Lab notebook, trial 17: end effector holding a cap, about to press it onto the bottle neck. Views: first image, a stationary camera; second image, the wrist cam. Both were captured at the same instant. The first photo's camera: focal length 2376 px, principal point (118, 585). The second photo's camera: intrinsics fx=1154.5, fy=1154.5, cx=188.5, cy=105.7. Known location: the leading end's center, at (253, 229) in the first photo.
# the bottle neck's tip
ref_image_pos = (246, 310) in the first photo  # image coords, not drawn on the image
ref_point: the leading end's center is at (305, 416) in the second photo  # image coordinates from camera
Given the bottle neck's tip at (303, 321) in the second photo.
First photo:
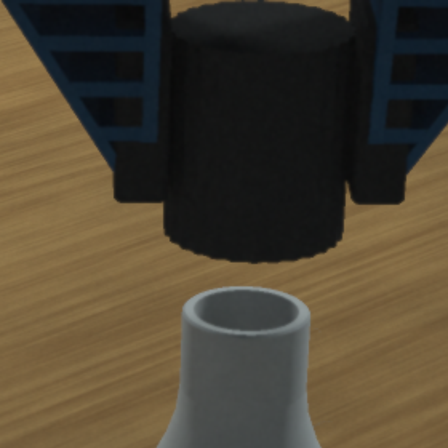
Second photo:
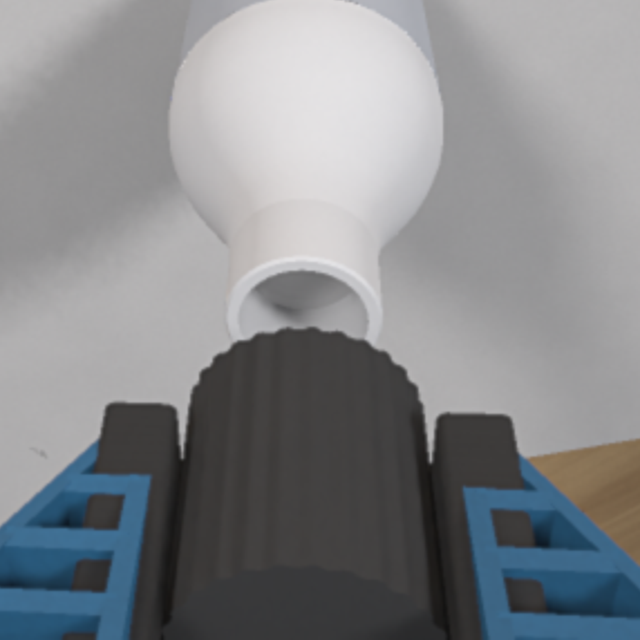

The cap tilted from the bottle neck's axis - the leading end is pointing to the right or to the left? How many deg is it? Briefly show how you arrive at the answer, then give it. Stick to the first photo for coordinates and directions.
Leading end at (253, 229)
20 mm back along its center line: (259, 83)
If it were straight, that would be at (259, 83)
The difference has a component of 0.0 px to the right
At about 7.77 px/mm, that's 0.0 / 7.77 = 0.0 mm
Its rear end leans asin(0.0 / 20) = 0° that way
Final answer: 0°
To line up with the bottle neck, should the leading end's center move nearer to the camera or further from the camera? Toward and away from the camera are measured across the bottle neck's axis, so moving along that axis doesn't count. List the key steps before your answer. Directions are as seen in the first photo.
The first photo: leading end at (253, 229), bottle neck at (246, 310)
The second photo: leading end at (305, 416), bottle neck at (303, 321)
Let g be the gap along the axis, d the offset away from the first photo's camera, and s the offset to the right in the first photo
s ≈ 0.4 mm
In the first photo it looks 10.6 mm out along the axis: 0.92 g + 0.39 d = 10.6
In the second photo it looks 9.6 mm out along the axis: 0.65 g - 0.76 d + 0.06 s = 9.6
Solving: g = 12.4 mm, d = -2.0 mm
Final answer: Further
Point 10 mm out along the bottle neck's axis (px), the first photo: (249, 241)
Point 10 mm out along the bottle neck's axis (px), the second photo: (302, 385)
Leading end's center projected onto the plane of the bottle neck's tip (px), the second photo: (305, 335)
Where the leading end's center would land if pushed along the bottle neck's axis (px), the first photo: (249, 315)
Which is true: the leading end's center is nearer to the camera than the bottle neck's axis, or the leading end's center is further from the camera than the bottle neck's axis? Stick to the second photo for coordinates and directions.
Further
